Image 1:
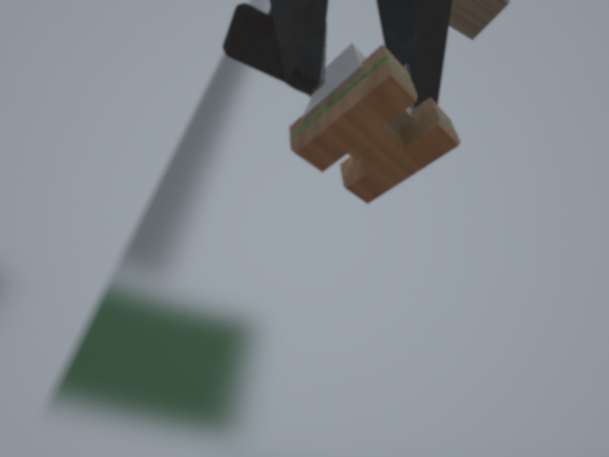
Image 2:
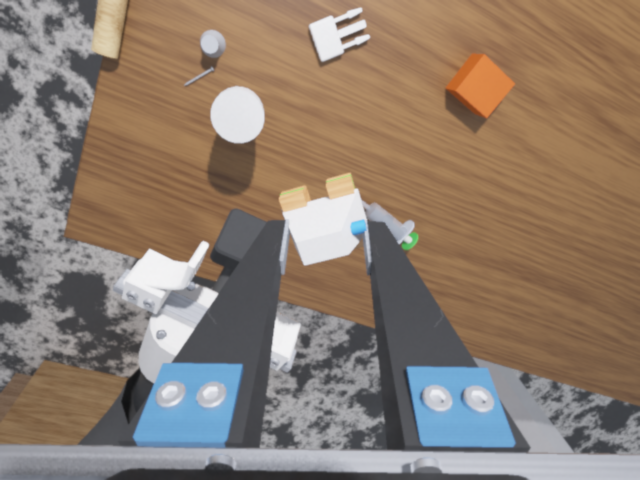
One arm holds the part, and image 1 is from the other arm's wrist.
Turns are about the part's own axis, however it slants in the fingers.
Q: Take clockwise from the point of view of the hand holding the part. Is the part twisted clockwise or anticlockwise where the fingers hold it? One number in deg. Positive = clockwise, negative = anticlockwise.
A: -18
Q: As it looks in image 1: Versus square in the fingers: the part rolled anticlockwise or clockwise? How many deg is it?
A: Clockwise, 18°
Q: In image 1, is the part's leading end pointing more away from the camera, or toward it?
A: Toward
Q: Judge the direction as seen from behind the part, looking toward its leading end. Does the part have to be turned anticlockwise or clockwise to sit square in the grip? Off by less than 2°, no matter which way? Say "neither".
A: Clockwise
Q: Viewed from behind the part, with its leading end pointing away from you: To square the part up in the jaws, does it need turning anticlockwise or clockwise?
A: Clockwise
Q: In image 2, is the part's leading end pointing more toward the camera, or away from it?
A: Away
